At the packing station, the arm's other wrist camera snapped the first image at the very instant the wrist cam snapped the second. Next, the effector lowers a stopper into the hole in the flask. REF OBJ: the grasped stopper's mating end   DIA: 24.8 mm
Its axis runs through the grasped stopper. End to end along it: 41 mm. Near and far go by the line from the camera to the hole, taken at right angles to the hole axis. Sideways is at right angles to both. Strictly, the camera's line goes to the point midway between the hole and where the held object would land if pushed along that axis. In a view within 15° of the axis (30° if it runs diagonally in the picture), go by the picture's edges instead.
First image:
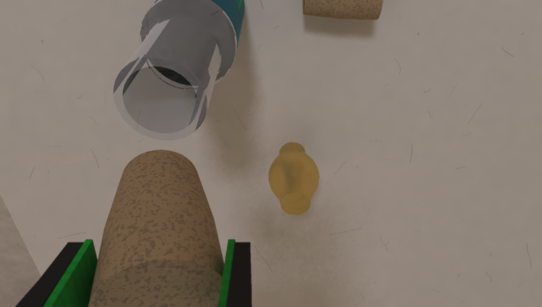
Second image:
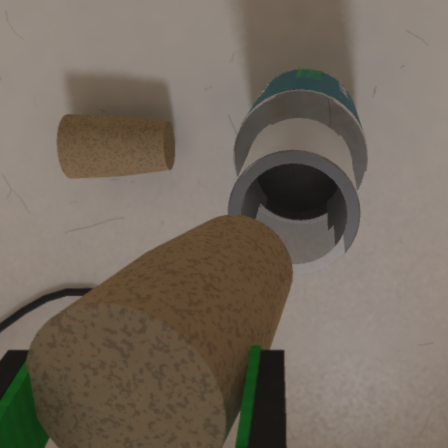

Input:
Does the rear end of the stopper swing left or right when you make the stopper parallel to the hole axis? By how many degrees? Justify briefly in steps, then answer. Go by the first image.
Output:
Tip at [160, 181]
30 mm back along its center line: [162, 265]
If it were straight, that would be at [129, 268]
The difference has a component of 28.7 px right
At about 4.82 px/mm, that's 28.7 / 4.82 = 6.0 mm
Its rear end leans asin(6.0 / 30) = 12° that way, so its tip points left
=> left, 12°

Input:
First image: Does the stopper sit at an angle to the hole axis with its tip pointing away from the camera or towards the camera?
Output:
away

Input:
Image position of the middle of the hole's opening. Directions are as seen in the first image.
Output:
[160, 101]

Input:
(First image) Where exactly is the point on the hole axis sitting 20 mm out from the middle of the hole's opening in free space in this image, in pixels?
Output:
[145, 131]

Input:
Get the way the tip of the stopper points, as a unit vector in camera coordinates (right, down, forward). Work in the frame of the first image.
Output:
[-0.23, -0.54, 0.81]

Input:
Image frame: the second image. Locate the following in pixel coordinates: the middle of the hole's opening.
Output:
[294, 215]

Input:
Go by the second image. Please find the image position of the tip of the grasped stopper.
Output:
[239, 267]

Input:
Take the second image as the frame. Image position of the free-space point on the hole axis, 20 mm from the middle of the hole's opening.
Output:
[290, 245]

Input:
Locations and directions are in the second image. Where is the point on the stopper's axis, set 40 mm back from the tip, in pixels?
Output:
[126, 397]

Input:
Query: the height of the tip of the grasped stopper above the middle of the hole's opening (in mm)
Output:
39.7 mm

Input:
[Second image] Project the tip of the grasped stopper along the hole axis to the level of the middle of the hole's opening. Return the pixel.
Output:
[259, 200]

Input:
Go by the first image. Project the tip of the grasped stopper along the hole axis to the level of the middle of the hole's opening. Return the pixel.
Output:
[186, 110]
